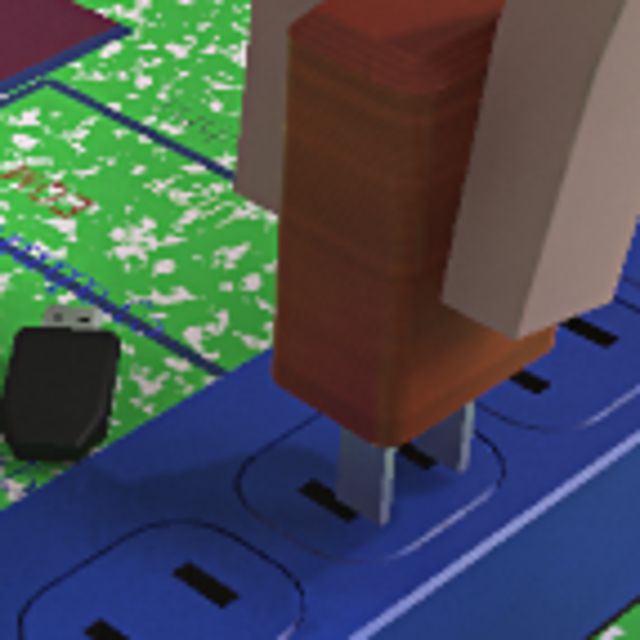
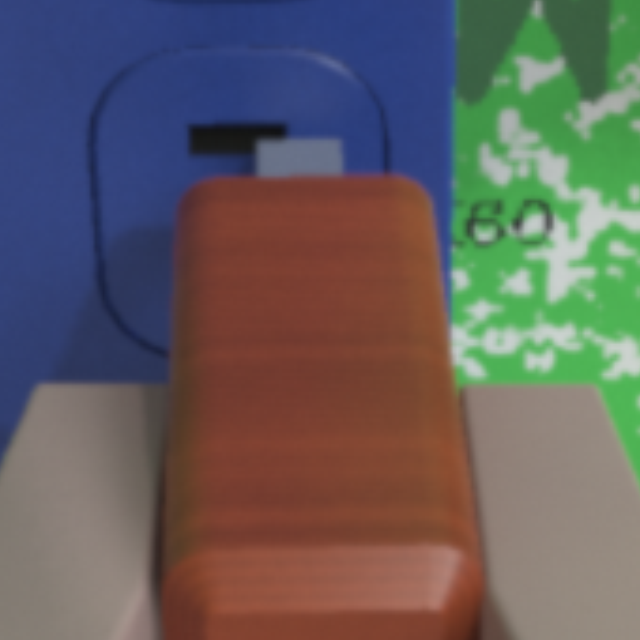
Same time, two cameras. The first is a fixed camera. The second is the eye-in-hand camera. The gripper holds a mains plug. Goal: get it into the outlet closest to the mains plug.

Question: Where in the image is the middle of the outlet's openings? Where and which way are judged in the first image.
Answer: (370,474)
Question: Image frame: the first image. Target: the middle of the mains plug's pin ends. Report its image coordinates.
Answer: (401,485)
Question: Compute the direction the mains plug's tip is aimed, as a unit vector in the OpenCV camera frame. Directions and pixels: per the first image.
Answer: [0.03, 0.80, 0.60]
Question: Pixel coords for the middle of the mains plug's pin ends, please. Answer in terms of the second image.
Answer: (299,218)
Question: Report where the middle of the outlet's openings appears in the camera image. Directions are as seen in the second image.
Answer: (240,210)
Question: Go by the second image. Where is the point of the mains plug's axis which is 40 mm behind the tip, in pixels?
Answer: (314,542)
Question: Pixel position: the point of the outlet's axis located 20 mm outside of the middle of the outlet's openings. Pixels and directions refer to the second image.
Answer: (236,355)
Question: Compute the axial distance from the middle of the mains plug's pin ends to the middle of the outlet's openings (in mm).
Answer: 1.2 mm
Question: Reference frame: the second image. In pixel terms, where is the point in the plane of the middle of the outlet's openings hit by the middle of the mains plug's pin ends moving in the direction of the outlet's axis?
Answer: (299,210)
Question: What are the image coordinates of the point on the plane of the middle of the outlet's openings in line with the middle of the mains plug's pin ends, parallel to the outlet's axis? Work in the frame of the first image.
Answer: (401,493)
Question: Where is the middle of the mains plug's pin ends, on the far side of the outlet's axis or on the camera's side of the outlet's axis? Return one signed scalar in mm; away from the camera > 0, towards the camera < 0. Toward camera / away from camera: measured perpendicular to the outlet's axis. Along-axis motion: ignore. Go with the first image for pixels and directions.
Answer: -2.9
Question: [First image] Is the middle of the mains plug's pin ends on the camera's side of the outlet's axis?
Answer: Yes
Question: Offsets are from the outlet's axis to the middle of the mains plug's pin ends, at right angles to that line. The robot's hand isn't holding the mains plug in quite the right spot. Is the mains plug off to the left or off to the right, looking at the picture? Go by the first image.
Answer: It's off to the right.
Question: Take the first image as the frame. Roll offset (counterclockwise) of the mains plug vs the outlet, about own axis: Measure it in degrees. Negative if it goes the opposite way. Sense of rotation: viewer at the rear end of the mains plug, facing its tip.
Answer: -1
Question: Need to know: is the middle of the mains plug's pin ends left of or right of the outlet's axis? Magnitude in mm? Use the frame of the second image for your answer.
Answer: Right, 4.5 mm
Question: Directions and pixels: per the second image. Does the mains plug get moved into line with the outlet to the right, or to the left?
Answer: left
